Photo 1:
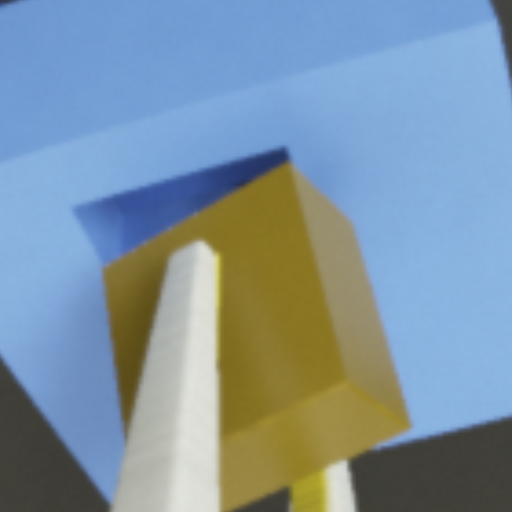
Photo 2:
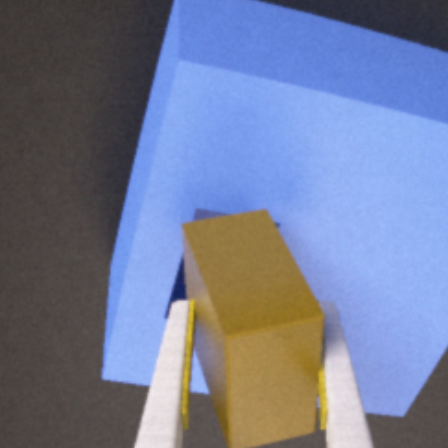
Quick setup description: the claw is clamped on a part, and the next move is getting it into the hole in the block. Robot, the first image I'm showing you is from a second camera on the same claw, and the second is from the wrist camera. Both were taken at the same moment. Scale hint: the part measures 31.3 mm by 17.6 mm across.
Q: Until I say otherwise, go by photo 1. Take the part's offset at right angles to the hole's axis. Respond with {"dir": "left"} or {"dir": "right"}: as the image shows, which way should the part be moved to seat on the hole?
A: {"dir": "left"}

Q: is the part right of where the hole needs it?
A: yes

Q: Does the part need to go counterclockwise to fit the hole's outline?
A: No

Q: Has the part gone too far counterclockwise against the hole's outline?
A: Yes

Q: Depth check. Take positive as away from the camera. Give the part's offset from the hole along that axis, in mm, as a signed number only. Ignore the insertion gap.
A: -1.3

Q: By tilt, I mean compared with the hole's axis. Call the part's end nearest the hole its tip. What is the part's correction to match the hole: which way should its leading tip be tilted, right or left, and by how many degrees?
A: Right, 7 degrees

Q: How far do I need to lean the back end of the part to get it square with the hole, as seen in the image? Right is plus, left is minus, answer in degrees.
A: -7°

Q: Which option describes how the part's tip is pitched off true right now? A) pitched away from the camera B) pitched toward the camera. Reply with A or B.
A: B

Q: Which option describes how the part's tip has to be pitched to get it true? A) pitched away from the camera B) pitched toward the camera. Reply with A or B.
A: A

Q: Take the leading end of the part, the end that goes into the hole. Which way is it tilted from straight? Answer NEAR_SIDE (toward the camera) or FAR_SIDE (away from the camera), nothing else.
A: NEAR_SIDE
